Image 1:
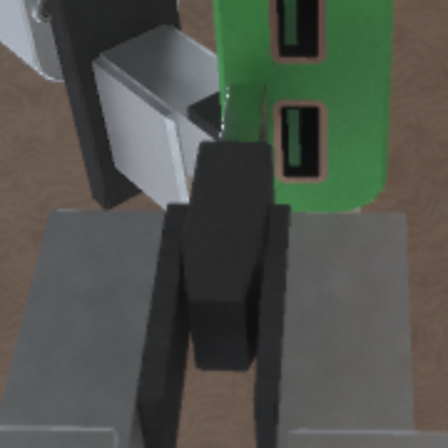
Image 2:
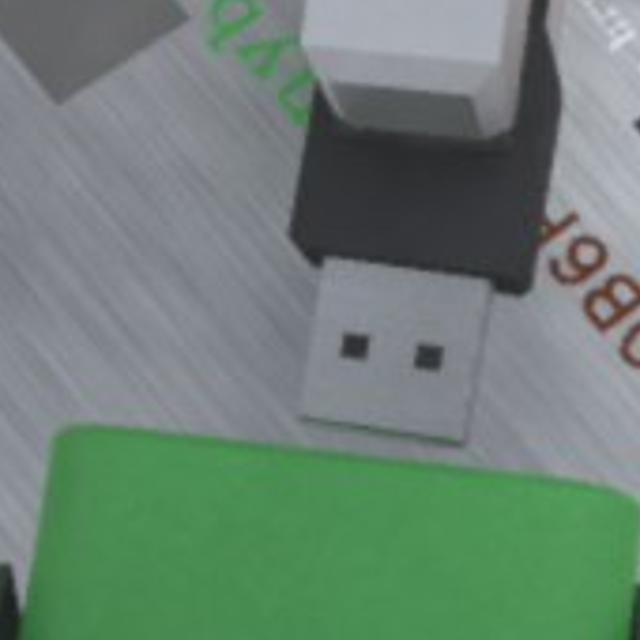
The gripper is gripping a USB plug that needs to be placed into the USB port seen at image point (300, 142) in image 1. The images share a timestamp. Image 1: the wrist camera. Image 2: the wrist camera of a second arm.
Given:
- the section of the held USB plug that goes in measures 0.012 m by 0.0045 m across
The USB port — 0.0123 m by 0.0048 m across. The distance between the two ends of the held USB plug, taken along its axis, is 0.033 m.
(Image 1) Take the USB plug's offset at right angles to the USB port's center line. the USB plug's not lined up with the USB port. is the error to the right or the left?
to the left
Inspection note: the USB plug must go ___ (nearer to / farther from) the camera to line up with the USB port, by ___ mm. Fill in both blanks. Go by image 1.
Farther from, 5.0 mm
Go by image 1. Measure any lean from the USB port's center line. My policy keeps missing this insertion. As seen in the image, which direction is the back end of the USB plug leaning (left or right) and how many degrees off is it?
Left, 2 degrees
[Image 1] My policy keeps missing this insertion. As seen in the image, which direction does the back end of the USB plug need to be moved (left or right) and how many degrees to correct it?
Right, 2 degrees
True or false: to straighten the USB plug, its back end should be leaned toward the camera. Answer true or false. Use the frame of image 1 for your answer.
true
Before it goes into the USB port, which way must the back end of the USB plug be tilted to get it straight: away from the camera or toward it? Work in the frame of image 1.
The back end must be tilted 2° toward the camera.
